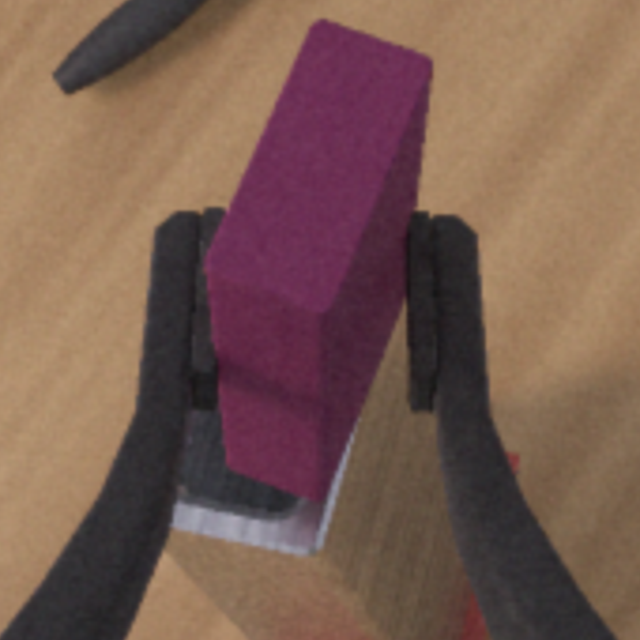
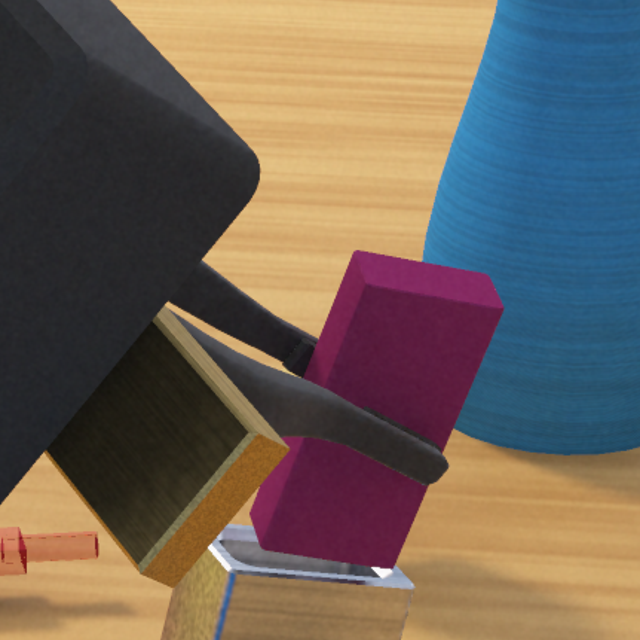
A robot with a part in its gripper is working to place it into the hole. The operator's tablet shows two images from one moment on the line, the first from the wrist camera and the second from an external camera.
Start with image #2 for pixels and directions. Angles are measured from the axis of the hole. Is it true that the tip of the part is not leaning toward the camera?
Yes
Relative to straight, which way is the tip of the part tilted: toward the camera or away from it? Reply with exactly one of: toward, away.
away
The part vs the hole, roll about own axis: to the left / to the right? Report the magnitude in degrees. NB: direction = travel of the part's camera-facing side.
5° left
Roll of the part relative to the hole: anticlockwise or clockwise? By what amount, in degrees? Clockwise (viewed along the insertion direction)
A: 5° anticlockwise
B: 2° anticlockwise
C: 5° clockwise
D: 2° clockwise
C
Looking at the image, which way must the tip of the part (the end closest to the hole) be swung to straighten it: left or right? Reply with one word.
right
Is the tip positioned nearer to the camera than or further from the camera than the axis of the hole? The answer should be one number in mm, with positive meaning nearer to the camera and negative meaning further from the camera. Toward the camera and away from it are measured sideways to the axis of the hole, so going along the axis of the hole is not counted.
4.8
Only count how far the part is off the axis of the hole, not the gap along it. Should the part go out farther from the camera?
Yes
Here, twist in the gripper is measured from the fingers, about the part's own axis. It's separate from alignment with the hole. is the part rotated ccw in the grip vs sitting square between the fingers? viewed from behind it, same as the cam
no
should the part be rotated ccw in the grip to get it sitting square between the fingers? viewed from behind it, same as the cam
yes
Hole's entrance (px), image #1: (267, 378)
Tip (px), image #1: (317, 378)
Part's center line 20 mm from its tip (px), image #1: (319, 275)
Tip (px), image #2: (321, 541)
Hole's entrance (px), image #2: (302, 552)
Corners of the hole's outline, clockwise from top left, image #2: (216, 530), (358, 542), (388, 575), (244, 562)
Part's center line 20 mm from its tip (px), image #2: (377, 404)
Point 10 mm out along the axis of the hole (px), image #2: (322, 475)
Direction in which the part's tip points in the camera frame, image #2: [-0.30, 0.83, 0.48]
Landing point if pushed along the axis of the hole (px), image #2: (313, 569)
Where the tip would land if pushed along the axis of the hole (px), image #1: (329, 397)
